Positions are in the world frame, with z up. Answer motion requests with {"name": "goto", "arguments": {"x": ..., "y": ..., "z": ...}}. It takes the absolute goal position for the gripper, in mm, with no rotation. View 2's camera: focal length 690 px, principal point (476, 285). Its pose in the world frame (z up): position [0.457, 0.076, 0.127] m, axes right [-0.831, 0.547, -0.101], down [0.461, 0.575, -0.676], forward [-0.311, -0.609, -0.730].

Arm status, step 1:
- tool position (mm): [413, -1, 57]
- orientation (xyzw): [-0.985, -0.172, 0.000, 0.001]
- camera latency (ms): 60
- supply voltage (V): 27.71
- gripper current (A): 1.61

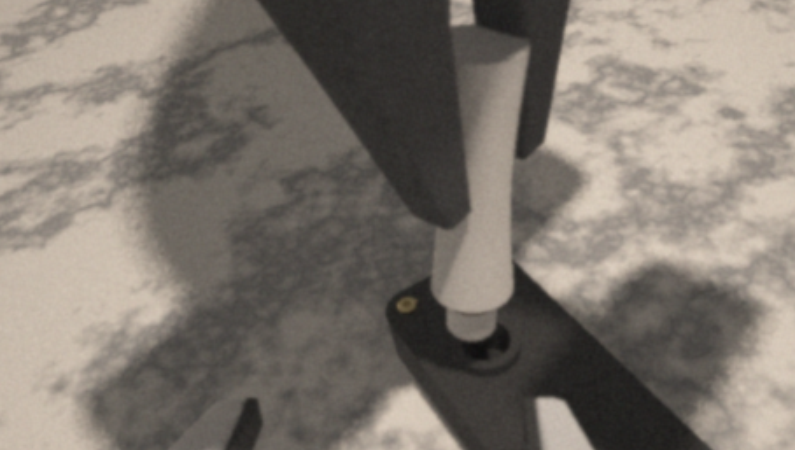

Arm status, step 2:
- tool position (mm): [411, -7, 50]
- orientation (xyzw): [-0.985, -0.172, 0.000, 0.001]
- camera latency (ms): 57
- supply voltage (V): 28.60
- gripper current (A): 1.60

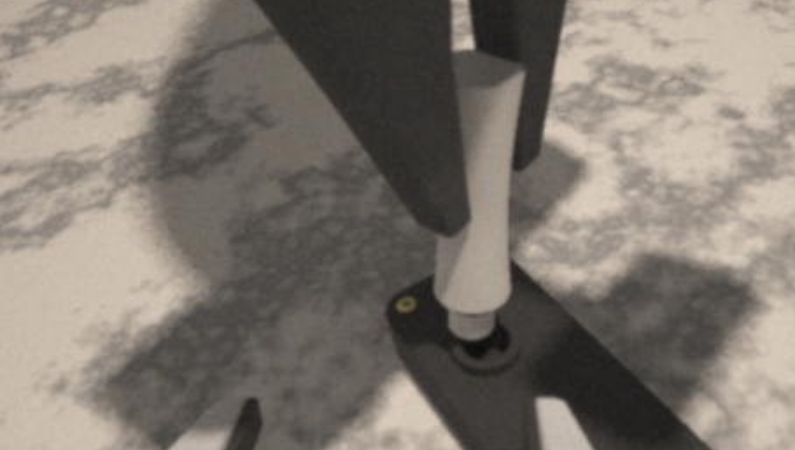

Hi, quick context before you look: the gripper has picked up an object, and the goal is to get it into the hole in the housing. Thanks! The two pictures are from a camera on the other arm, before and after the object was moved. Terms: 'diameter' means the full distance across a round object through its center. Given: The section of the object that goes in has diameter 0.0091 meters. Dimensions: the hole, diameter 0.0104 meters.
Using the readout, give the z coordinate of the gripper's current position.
50 mm
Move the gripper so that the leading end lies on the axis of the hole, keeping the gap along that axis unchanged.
{"name": "goto", "arguments": {"x": 410, "y": -4, "z": 50}}
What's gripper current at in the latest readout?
1.60 A
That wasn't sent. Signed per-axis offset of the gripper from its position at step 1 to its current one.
[-2, -6, -7]
